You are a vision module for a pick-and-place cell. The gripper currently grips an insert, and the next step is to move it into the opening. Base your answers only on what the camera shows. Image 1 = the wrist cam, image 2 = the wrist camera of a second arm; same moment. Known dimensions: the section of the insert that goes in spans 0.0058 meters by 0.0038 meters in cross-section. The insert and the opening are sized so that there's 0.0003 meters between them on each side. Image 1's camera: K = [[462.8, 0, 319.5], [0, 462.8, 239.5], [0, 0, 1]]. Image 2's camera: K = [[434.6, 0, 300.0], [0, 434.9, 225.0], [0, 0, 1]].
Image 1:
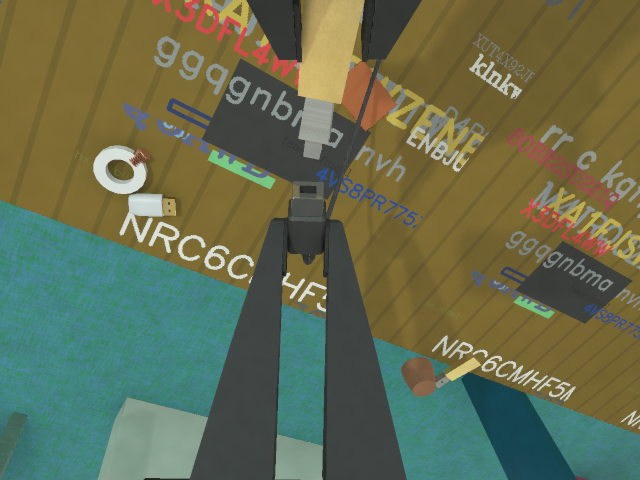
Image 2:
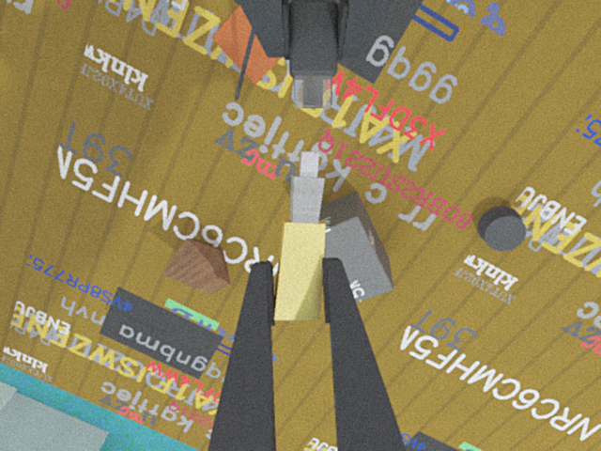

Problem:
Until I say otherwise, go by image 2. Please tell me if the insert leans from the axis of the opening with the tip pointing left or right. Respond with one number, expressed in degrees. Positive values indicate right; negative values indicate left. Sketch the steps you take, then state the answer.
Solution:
Tip at (309, 151)
50 mm back along its center line: (298, 292)
If it were straight, that would be at (309, 292)
The difference has a component of 11.0 px left
At about 2.78 px/mm, that's 11.0 / 2.78 = 4.0 mm
Its back end leans asin(4.0 / 50) = 5° that way, so its tip points right
Answer: 5
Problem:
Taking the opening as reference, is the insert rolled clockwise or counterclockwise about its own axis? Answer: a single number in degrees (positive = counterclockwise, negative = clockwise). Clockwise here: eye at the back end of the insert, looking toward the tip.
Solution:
-9
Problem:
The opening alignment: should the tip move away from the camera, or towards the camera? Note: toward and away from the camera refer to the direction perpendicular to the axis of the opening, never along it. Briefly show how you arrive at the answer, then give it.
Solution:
Image 2: tip at (309, 151), opening at (312, 107)
Image 1: tip at (311, 155), opening at (308, 189)
Let g be the gap along the axis, d the offset away from image 2's camera, and s the offset to the right in image 2
s ≈ -0.9 mm
In image 2 it looks 14.4 mm out along the axis: 1.0 g + 0.06 d = 14.4
In image 1 it looks 12.3 mm out along the axis: 0.76 g + 0.65 d - 0.03 s = 12.3
Solving: g = 14.3 mm, d = 2.2 mm
Answer: towards
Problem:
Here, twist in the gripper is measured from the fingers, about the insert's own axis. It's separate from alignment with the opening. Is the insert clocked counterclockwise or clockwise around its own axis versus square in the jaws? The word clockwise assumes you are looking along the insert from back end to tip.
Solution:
clockwise
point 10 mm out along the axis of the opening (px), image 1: (309, 168)
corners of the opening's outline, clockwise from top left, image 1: (299, 185), (316, 185), (316, 193), (299, 193)
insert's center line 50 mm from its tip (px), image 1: (333, 11)
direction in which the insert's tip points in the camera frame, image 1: [-0.13, 0.67, 0.73]
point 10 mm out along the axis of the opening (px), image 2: (312, 138)
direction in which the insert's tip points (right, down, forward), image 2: [0.08, -0.98, -0.20]
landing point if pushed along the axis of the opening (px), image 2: (309, 107)
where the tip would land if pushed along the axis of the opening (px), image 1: (310, 185)
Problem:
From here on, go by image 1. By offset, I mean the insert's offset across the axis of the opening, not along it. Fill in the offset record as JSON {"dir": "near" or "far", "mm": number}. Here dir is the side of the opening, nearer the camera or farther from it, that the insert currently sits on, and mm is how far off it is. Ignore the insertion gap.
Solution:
{"dir": "far", "mm": 2.2}
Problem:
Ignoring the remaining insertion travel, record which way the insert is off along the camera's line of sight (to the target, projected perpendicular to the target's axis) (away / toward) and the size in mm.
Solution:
Away, 2.2 mm
